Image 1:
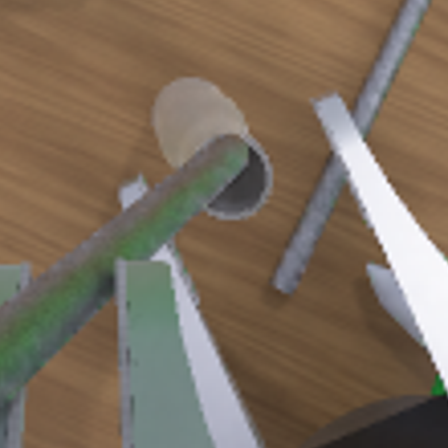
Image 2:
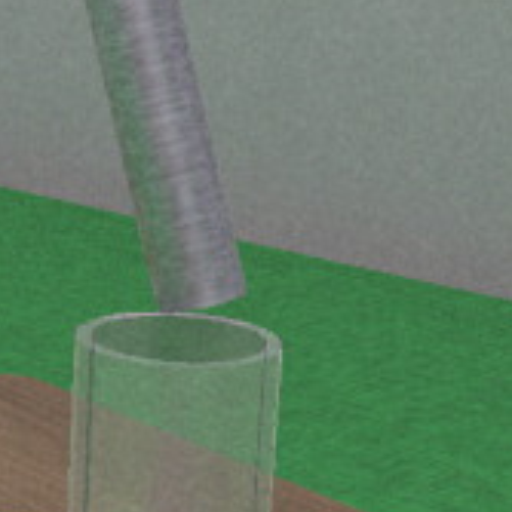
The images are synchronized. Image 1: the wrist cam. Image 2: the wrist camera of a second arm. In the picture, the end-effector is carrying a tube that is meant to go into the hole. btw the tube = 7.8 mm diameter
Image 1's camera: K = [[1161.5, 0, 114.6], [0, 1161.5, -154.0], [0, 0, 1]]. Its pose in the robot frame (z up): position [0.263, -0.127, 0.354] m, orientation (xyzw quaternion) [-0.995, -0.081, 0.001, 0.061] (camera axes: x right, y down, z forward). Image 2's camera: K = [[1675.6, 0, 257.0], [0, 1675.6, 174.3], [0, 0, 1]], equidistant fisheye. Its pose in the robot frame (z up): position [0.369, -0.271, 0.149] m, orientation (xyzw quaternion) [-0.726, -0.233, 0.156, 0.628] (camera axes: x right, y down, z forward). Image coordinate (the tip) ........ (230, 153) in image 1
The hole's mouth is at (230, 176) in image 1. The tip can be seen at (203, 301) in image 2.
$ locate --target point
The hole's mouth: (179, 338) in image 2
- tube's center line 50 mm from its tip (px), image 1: (168, 207)
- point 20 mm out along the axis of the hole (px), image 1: (242, 194)
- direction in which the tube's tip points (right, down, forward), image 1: [0.29, 0.08, 0.95]
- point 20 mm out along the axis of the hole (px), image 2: (193, 98)
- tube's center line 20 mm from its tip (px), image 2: (148, 72)
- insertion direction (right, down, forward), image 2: [-0.07, 0.98, 0.16]
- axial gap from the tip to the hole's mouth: 2.1 mm
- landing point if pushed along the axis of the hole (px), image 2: (201, 325)
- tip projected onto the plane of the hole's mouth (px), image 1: (229, 151)
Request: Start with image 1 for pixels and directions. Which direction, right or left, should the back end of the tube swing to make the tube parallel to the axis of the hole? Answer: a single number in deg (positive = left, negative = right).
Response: -17.4
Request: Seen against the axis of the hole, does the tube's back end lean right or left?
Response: left
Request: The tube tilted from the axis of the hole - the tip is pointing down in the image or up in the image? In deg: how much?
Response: up, 2.1°
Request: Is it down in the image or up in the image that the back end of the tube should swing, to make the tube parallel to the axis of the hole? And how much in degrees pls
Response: up, 2.1°
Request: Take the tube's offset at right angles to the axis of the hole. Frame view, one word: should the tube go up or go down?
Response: down
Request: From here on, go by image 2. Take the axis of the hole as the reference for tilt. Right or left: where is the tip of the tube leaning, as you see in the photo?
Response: right
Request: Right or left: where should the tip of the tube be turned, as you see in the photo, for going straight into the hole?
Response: left
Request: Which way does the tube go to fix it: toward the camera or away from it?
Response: Toward the camera, 4.6 mm.
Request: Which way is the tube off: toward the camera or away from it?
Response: Away from the camera, 4.6 mm.
